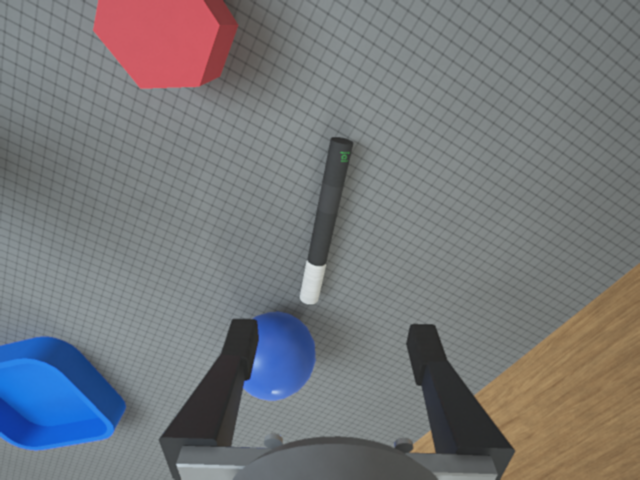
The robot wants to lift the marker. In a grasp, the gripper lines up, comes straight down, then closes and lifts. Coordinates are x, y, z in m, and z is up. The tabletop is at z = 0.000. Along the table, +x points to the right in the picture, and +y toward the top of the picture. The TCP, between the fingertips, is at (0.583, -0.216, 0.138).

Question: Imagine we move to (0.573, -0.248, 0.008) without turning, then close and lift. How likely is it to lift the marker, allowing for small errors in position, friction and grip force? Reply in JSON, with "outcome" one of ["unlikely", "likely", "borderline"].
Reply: {"outcome": "borderline"}

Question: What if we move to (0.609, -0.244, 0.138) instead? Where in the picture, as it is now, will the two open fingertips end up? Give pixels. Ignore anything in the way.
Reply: (316, 372) and (453, 377)

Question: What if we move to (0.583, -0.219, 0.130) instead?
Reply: (261, 323) and (403, 327)

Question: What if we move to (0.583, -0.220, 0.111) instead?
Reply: (268, 297) and (396, 300)

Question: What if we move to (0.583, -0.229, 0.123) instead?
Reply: (265, 326) and (398, 330)

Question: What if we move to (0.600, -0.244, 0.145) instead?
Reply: (298, 386) and (440, 390)

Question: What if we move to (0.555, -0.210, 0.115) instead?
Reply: (206, 285) and (340, 288)

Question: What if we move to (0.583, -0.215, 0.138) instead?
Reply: (258, 327) and (407, 332)

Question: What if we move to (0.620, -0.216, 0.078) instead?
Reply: (339, 254) and (452, 257)
